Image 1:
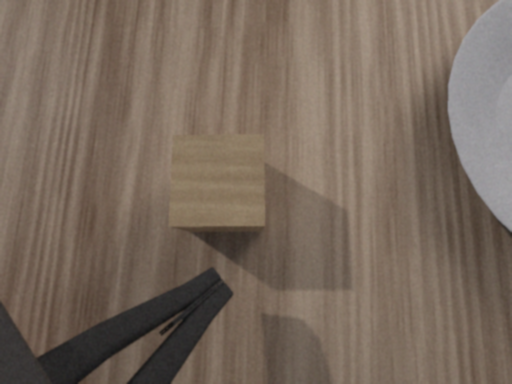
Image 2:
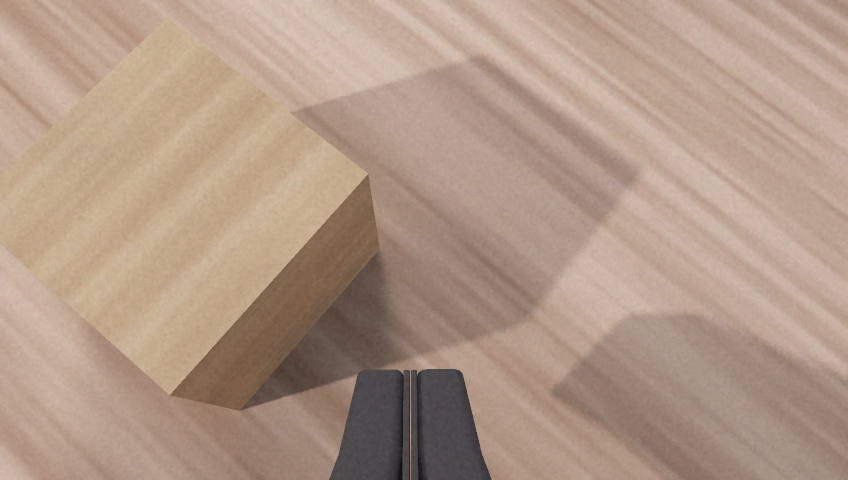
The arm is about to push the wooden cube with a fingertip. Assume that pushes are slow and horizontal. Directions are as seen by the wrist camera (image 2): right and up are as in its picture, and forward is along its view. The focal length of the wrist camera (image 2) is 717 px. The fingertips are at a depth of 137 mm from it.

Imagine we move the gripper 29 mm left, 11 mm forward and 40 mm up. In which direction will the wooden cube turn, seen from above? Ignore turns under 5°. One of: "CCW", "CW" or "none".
CCW

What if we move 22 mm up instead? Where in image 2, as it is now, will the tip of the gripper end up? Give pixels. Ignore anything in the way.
(410, 294)

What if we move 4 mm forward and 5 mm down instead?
(410, 432)

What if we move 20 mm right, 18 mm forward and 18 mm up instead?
(505, 307)

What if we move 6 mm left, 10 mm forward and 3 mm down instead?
(383, 412)

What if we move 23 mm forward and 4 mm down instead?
(412, 402)

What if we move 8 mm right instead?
(452, 410)
